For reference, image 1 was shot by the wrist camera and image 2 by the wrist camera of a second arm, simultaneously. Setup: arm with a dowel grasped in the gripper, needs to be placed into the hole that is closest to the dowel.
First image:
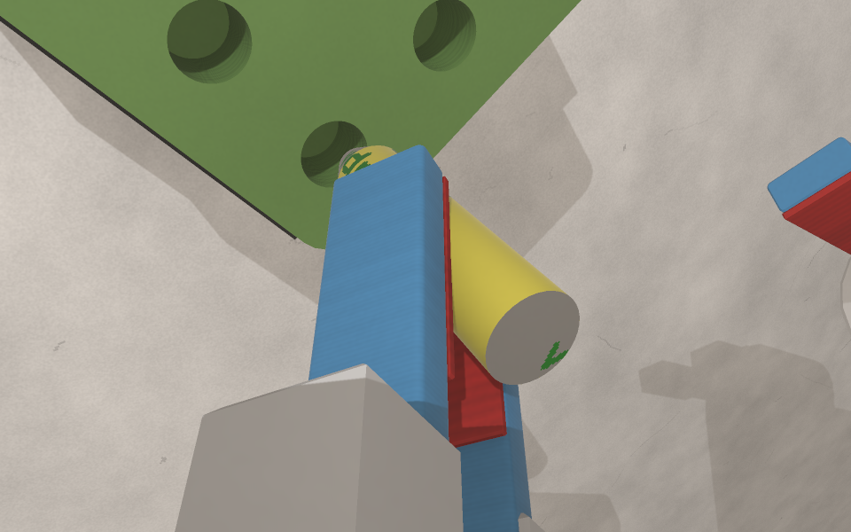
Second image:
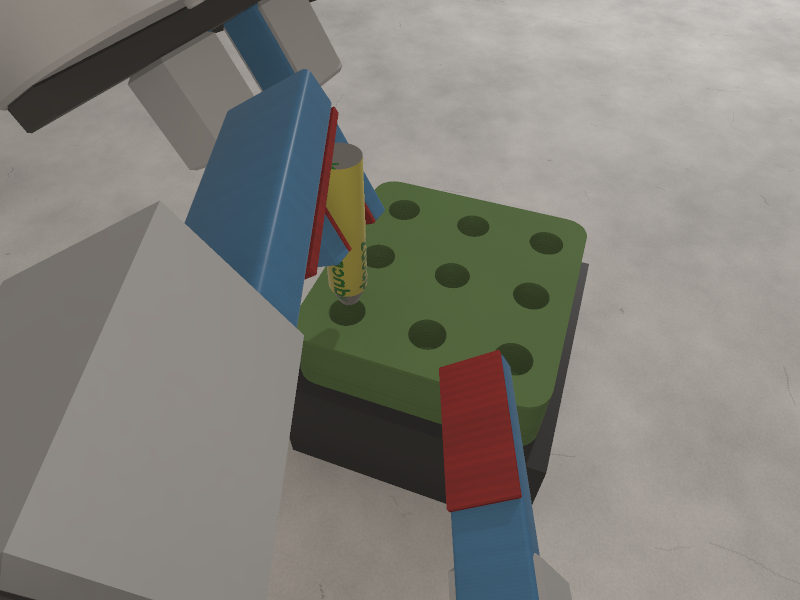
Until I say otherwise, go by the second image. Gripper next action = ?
Shift the dowel 1.2 mm left and 0.8 mm away from the camera. Then guide it straight in.
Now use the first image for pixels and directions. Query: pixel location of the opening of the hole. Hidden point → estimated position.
(334, 155)
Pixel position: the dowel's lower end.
(356, 165)
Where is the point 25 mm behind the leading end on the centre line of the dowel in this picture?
(420, 228)
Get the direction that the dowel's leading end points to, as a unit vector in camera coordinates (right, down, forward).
[-0.44, -0.47, 0.77]
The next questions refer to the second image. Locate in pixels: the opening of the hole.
(347, 311)
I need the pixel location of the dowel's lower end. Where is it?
(349, 297)
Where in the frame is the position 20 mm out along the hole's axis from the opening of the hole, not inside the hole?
(342, 269)
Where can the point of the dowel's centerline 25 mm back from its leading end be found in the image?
(345, 240)
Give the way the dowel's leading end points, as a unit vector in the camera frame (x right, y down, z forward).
[-0.01, 0.68, 0.73]
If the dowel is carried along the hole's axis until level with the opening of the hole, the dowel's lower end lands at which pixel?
(350, 312)
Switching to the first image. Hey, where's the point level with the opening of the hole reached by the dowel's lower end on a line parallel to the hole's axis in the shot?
(340, 149)
